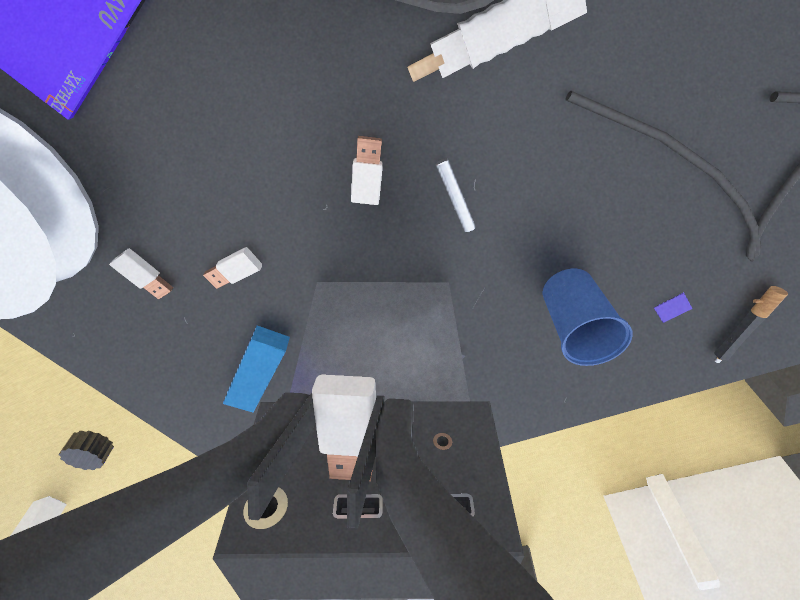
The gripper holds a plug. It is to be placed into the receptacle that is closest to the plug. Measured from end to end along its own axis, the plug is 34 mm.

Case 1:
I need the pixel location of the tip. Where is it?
(351, 473)

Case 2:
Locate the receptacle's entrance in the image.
(358, 506)

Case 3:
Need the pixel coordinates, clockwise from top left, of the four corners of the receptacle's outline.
(337, 497), (379, 497), (379, 514), (335, 515)

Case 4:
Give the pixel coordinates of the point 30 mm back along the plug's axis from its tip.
(345, 397)

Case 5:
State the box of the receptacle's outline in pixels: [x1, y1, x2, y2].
[335, 497, 379, 515]

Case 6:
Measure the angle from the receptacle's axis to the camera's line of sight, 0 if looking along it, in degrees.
25.2°

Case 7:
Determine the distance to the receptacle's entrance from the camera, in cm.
13.7 cm

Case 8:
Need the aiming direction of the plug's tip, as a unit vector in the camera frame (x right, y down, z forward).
[0.00, 0.87, 0.50]

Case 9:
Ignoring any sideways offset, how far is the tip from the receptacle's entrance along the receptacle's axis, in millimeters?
8.7 mm

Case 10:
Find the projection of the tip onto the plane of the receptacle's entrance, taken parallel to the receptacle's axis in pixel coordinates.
(353, 488)

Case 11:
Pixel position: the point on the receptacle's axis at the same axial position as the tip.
(356, 491)

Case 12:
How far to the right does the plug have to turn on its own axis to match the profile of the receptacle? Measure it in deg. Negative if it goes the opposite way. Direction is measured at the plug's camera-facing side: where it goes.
+5.3

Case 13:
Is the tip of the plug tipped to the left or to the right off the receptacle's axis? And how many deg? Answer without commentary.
Left, 1.1°

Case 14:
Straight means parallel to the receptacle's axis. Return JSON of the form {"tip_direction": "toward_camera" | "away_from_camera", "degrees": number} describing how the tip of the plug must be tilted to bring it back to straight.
{"tip_direction": "away_from_camera", "degrees": 8.6}

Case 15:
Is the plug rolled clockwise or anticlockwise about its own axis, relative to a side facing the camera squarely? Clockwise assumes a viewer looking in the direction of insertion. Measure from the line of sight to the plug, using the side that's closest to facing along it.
Clockwise

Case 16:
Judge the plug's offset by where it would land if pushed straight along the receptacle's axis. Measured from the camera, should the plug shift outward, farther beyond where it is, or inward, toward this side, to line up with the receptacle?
Inward

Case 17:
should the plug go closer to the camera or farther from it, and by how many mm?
closer to the camera, 5.5 mm

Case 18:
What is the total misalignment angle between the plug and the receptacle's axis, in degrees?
8.6°
